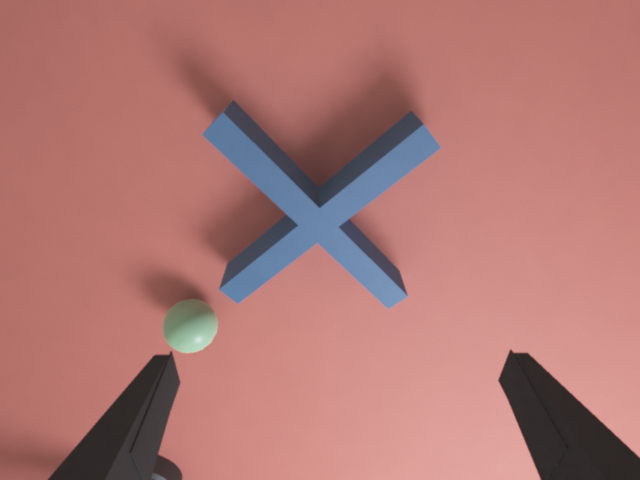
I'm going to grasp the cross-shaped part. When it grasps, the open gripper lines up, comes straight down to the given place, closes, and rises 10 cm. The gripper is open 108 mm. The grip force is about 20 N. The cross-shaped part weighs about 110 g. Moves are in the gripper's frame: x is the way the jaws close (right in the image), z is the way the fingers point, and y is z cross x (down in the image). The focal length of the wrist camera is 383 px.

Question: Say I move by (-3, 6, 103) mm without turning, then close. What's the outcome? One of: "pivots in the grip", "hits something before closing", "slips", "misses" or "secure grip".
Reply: secure grip
